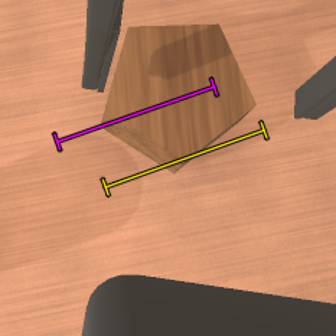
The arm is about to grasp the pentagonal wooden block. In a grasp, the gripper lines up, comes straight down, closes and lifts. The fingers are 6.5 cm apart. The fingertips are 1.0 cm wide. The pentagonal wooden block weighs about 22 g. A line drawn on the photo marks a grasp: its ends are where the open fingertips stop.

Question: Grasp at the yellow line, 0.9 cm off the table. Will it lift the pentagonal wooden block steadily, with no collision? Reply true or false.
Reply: false
